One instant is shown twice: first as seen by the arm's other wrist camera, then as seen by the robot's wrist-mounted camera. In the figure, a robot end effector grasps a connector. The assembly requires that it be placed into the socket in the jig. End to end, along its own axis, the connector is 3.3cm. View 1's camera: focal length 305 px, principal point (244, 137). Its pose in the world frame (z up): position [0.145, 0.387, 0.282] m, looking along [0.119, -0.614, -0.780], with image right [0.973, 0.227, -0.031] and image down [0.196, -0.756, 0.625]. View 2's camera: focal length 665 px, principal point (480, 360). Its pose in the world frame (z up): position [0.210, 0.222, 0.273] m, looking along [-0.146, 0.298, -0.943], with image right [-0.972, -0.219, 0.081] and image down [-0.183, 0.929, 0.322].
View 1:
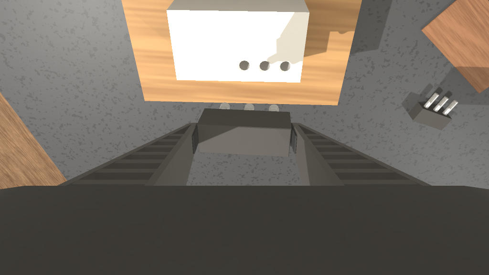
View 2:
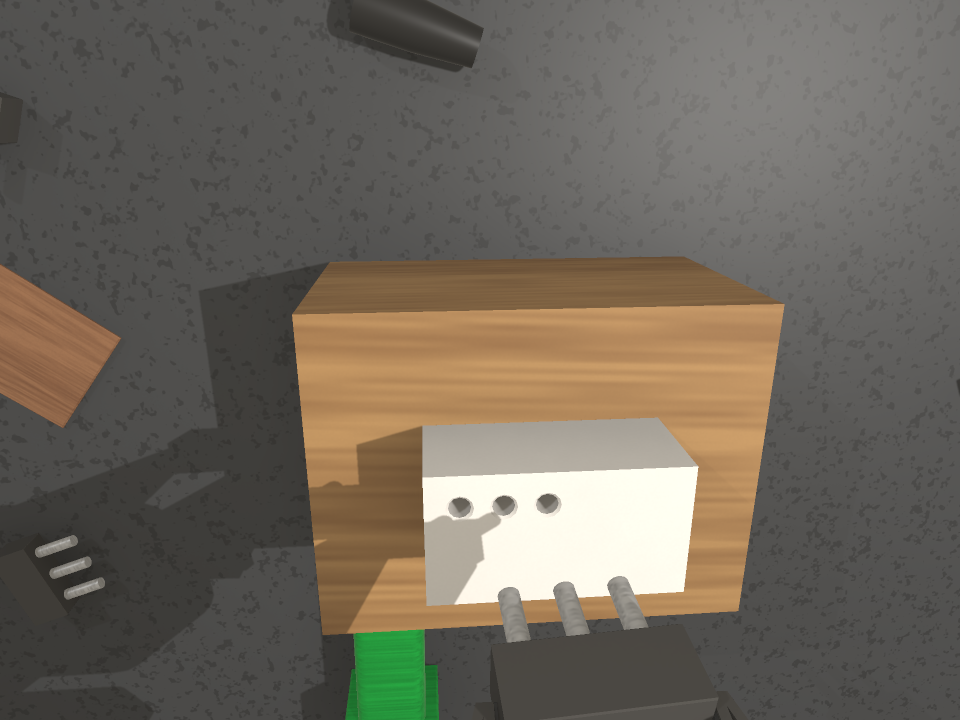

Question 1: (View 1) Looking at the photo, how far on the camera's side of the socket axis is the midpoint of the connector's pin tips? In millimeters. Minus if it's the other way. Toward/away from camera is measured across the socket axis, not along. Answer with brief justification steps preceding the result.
View 1: leading end at (249, 107), socket at (264, 66)
View 2: leading end at (563, 589), socket at (503, 507)
Let g be the gap along the axis, d the offset away from view 1's camera, and s the offset to the right in view 1
s ≈ -8.4 mm
In view 1 it looks 19.3 mm out along the axis: 0.43 g + 0.9 d + 0.05 s = 19.3
In view 2 it looks 19.5 mm out along the axis: 0.53 g - 0.84 d - 0.13 s = 19.5
Solving: g = 39.5 mm, d = 3.0 mm
Final answer: -3.0

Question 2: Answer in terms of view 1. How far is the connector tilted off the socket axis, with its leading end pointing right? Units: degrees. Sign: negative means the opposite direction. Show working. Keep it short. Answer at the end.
Leading end at (249, 107)
30 mm back along its center line: (244, 137)
If it were straight, that would be at (248, 147)
The difference has a component of 3.6 px left
At about 2.43 px/mm, that's 3.6 / 2.43 = 1.5 mm
Its back end leans asin(1.5 / 30) = 3° that way, so its leading end points right
Final answer: 3

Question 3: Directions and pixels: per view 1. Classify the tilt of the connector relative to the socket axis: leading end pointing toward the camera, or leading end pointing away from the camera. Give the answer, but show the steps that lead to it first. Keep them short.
If it were straight, the connector would be seen about 33° from end-on
It's seen about 24° from end-on
Its back end leans 33 - 24 = 9° toward the camera, so its leading end points away from the camera
Final answer: Away
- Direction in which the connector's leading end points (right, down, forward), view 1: [0.08, -0.49, 0.87]
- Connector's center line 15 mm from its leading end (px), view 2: (582, 648)
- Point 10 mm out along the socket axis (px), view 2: (508, 527)
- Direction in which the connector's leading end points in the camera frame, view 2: [-0.14, -0.46, 0.88]
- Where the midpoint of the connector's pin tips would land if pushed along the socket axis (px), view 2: (534, 495)
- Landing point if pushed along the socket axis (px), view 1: (250, 71)
